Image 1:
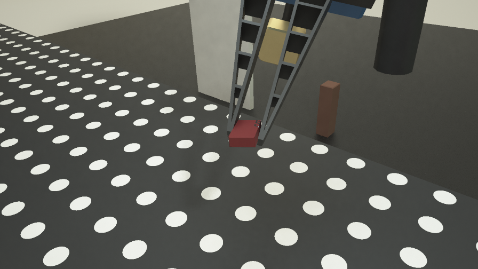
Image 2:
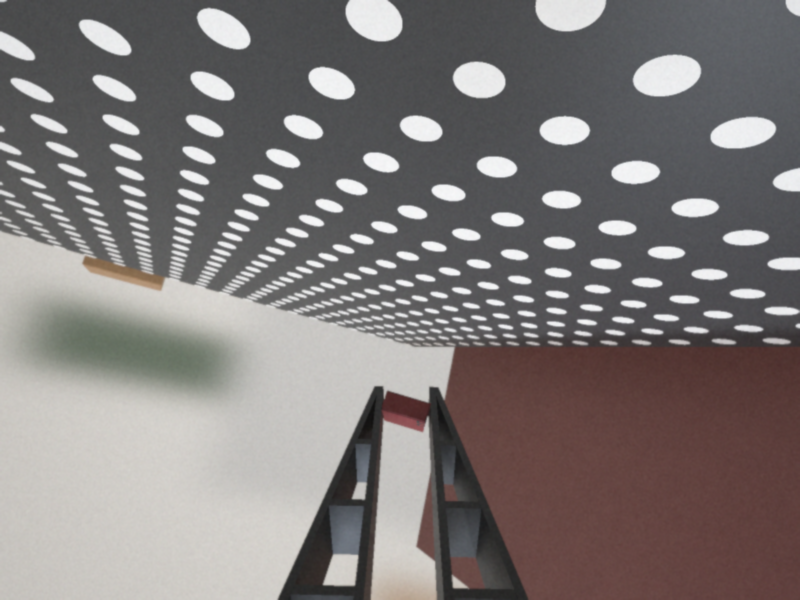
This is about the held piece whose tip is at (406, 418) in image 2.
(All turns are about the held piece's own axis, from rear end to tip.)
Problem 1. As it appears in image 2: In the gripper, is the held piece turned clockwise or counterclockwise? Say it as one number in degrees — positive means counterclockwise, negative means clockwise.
-16
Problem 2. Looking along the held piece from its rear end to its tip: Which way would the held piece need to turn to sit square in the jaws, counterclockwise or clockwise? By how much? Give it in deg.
16 degrees counterclockwise
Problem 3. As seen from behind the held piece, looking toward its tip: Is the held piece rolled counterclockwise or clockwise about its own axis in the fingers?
Clockwise
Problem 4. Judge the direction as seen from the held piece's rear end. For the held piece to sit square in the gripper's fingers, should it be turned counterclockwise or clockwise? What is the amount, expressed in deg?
16 degrees counterclockwise
